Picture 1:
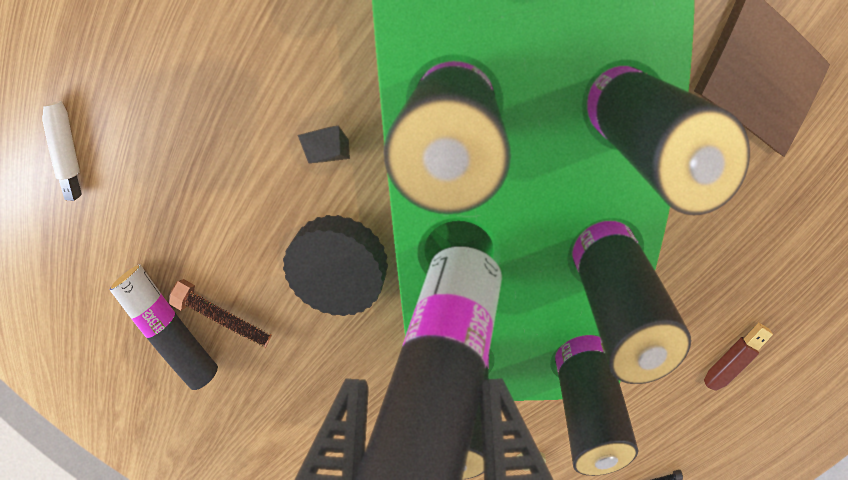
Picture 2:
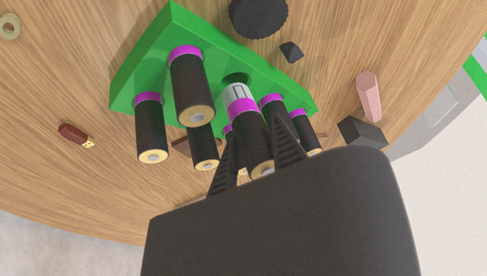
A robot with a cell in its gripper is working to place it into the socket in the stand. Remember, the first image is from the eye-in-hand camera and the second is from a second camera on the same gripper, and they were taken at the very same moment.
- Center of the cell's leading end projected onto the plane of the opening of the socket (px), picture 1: (466, 257)
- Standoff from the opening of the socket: 9 mm
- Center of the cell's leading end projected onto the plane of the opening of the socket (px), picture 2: (232, 85)
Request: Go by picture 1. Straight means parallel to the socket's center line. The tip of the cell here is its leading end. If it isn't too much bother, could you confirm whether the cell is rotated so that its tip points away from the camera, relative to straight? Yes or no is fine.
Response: No
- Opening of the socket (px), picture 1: (458, 255)
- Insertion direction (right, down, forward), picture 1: [0.10, -0.50, 0.86]
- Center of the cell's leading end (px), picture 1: (465, 273)
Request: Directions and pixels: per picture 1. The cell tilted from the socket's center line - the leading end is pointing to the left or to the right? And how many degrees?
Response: 9° right
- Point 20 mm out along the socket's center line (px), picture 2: (242, 104)
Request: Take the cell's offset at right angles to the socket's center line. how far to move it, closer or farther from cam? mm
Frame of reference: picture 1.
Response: closer, 1 mm
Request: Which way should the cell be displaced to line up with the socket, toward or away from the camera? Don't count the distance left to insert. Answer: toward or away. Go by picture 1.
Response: toward
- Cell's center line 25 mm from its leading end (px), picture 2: (244, 116)
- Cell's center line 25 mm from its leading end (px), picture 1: (448, 341)
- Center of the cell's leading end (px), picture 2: (235, 94)
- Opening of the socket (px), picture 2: (235, 84)
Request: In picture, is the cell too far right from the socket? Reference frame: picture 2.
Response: No
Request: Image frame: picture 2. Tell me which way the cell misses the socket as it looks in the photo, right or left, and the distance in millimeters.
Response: Left, 2 millimeters
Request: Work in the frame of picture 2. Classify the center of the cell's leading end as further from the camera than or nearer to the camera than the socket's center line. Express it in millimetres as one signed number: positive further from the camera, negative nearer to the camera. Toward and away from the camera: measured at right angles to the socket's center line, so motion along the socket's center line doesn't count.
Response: 0
